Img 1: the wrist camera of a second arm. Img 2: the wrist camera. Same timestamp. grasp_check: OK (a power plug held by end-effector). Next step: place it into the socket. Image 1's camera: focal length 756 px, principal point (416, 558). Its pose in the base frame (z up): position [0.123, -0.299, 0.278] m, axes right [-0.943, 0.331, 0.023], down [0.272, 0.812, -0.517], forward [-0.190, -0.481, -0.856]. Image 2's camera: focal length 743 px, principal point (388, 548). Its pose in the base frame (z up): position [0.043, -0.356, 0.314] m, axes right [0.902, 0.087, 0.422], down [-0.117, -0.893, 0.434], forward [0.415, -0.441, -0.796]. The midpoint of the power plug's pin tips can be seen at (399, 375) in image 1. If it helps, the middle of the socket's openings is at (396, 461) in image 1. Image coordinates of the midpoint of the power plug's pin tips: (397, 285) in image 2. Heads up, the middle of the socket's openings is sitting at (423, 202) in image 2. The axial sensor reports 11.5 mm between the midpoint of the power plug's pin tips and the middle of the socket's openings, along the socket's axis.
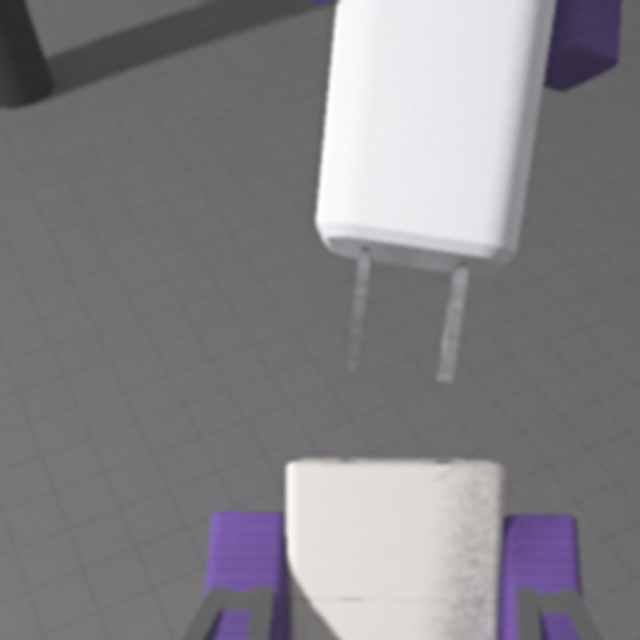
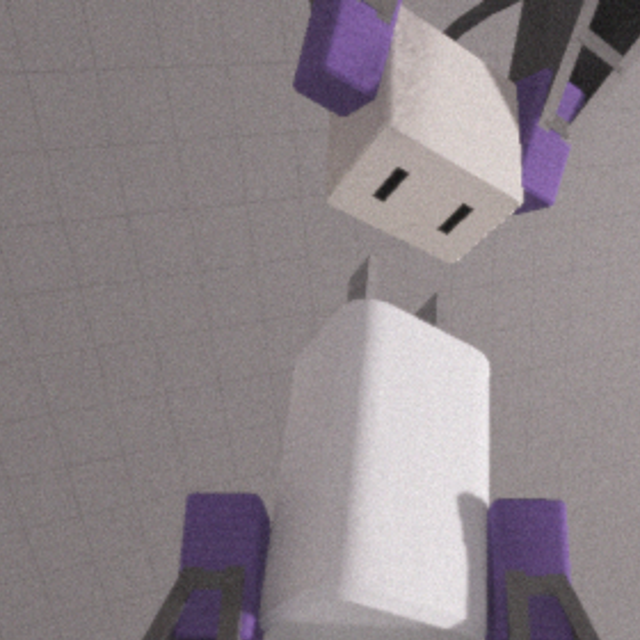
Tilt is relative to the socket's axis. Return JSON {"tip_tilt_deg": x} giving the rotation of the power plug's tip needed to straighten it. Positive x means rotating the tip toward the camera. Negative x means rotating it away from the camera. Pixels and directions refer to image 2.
{"tip_tilt_deg": 8}
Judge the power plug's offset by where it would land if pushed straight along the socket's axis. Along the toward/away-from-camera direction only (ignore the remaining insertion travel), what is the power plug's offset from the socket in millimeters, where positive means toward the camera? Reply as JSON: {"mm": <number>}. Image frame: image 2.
{"mm": -5}
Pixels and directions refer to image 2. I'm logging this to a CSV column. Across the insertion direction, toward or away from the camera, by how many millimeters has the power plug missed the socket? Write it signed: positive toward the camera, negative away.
-5
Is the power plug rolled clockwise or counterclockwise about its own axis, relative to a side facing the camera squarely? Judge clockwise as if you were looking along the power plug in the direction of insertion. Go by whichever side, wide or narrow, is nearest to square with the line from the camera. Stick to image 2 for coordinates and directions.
Clockwise
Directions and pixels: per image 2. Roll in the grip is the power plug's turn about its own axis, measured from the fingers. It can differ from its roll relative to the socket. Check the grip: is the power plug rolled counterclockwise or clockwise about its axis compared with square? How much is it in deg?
Clockwise, 32 deg
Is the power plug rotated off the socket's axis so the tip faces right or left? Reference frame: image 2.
Right
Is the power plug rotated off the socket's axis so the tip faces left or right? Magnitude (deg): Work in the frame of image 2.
Right, 3 deg
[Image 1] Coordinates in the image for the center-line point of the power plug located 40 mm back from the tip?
(440, 49)
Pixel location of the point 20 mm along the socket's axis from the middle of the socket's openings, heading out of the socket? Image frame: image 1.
(397, 303)
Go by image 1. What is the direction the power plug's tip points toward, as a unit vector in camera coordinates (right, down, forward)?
[-0.13, 0.96, 0.24]
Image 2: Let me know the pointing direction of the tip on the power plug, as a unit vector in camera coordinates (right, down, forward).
[0.06, -0.90, 0.43]
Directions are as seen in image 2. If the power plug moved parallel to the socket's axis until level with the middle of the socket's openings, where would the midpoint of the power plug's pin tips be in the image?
(398, 226)
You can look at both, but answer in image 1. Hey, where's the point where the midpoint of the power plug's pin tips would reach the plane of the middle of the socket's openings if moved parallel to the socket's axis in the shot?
(398, 460)
